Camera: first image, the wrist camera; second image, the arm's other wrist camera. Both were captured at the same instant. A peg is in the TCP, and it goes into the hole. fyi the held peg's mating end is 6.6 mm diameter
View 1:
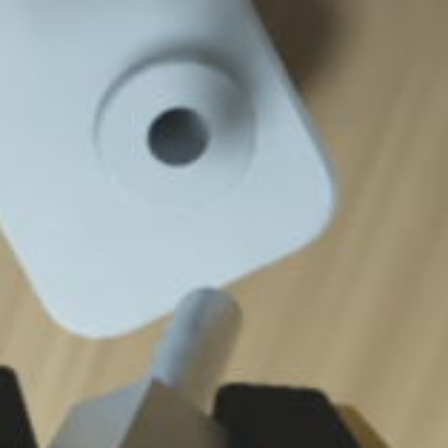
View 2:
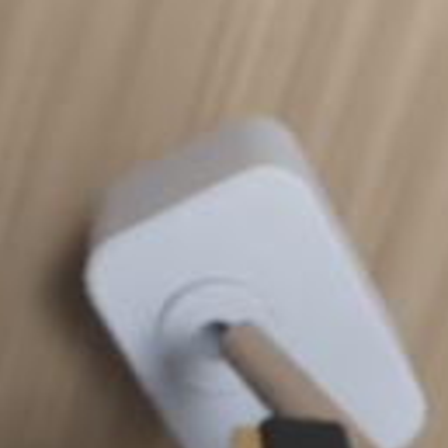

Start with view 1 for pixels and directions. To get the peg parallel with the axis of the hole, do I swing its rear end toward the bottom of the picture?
Yes
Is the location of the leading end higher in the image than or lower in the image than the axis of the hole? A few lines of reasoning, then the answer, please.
Leading end at (209, 319), hole at (178, 136)
Gap along the axis ≈ 25.4 mm
Pushed straight in, it lands at (154, 236)
Its miss has a component of 100.1 px toward the bottom of the picture
Scale that way ≈ 8.52 px/mm
Offset = 100.1 / 8.52 = 11.7 mm
Final answer: Lower
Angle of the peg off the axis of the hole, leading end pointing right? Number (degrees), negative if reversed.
+21
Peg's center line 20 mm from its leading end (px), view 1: (180, 384)
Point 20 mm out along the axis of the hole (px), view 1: (222, 190)
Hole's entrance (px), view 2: (216, 341)
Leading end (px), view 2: (242, 343)
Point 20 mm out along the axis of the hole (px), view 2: (223, 405)
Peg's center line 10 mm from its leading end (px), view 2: (276, 380)
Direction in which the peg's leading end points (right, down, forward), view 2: [-0.30, -0.34, 0.89]
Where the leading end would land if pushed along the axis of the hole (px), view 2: (232, 267)
